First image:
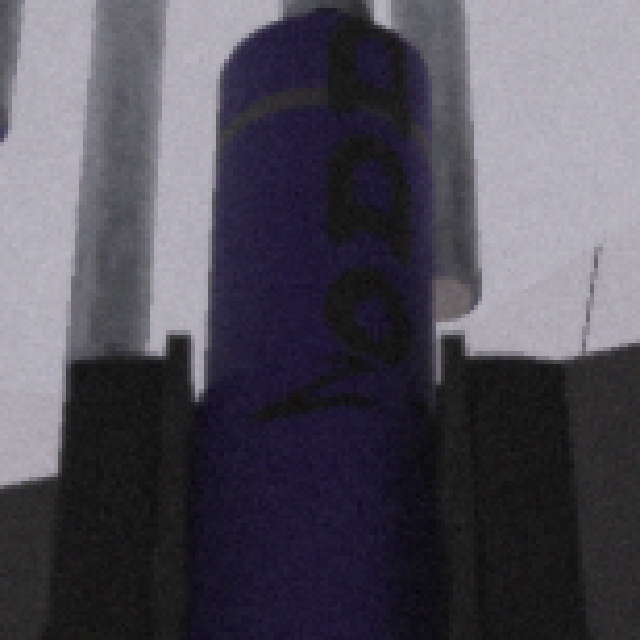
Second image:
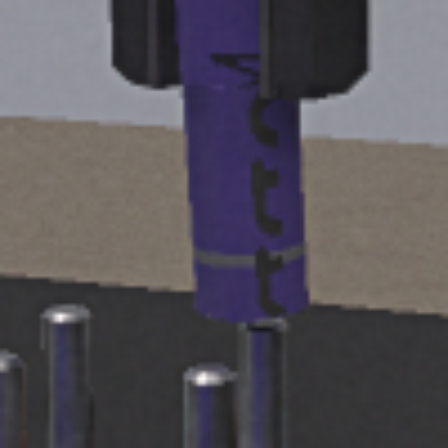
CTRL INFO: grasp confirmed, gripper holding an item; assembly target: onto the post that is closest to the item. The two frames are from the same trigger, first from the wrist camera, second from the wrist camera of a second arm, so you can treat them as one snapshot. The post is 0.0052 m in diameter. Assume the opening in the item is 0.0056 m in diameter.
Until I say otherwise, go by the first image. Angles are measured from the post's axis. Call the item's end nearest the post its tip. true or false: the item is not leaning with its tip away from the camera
true
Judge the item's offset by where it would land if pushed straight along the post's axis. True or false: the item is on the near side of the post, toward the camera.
False
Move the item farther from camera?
No
